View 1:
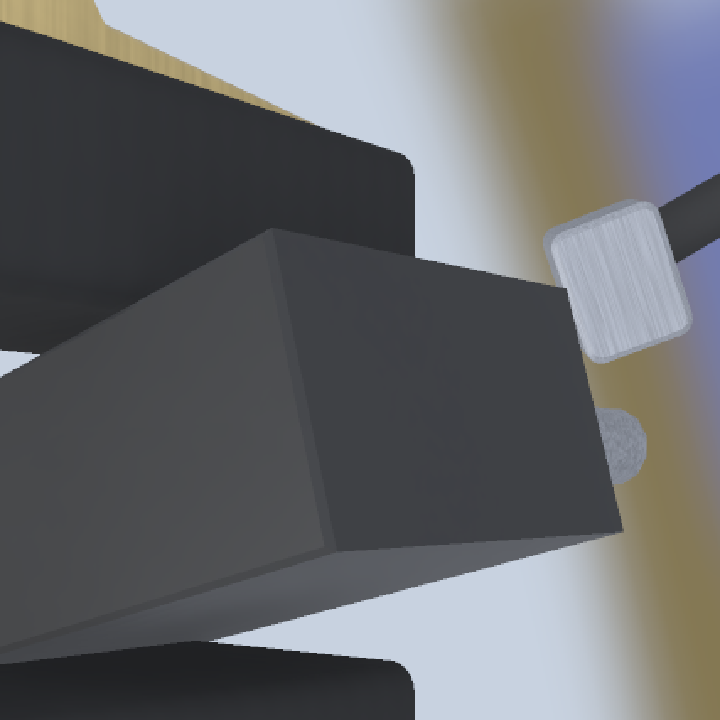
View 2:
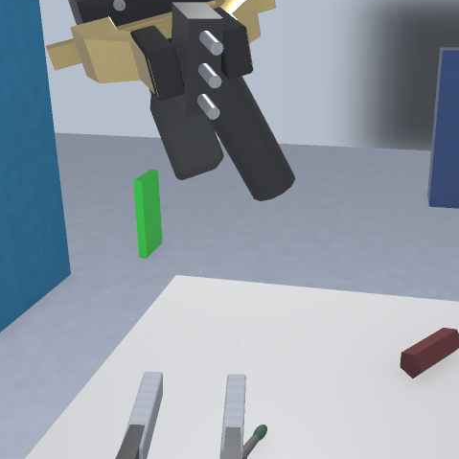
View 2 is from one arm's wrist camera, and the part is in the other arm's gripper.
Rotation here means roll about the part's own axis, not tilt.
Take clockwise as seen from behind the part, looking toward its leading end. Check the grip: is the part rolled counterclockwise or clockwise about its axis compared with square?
counterclockwise
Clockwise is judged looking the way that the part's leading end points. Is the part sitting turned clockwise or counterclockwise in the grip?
counterclockwise
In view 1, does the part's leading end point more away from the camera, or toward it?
away
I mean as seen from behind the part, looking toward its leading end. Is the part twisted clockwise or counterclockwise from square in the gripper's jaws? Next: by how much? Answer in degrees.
counterclockwise, 14°
